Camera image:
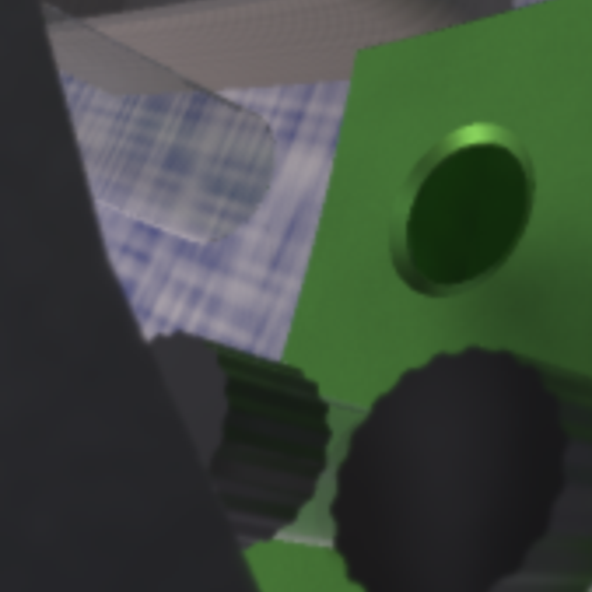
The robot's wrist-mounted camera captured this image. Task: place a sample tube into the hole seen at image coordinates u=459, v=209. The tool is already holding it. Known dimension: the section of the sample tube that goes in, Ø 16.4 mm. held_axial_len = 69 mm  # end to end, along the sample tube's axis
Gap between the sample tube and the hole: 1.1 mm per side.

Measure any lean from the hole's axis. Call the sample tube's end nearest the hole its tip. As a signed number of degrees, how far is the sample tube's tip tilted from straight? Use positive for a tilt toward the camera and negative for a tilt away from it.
-4°

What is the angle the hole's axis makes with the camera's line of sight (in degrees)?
40

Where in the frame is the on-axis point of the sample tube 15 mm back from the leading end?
[134, 135]

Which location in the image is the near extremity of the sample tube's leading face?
[264, 198]

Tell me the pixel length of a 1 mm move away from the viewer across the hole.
5.8

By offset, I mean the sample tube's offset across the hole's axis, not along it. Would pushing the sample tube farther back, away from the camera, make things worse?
Yes

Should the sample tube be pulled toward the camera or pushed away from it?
pulled

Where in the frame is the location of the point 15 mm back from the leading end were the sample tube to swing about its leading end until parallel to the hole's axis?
[129, 132]

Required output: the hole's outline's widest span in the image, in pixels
154

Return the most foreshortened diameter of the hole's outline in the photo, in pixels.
107

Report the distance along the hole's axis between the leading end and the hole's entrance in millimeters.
28.5 mm

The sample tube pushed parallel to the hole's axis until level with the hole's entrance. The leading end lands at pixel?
[377, 244]

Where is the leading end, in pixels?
[226, 178]
